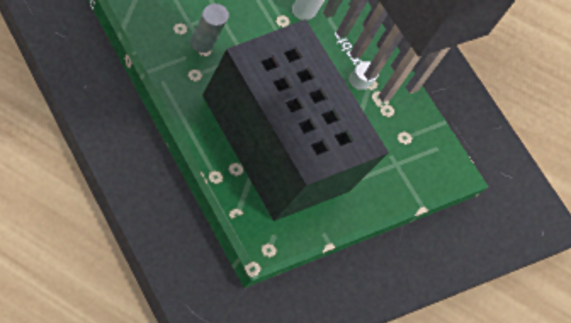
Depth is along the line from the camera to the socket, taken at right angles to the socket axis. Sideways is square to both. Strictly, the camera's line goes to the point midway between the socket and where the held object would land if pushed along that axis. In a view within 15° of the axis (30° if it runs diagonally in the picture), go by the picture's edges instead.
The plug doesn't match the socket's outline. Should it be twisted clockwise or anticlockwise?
anticlockwise
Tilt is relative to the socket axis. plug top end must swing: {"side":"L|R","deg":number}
{"side":"R","deg":6}
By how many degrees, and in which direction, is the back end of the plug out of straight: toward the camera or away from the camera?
3°, away from the camera
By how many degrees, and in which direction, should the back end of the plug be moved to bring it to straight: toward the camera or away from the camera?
3°, toward the camera
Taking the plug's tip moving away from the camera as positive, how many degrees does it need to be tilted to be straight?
3°
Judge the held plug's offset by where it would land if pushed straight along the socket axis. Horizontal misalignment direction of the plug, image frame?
right
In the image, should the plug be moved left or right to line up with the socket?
Left
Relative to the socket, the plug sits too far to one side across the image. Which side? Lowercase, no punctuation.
right
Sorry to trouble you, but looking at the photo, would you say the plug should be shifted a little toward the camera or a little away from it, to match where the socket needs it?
toward
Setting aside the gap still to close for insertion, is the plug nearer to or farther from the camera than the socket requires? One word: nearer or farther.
farther
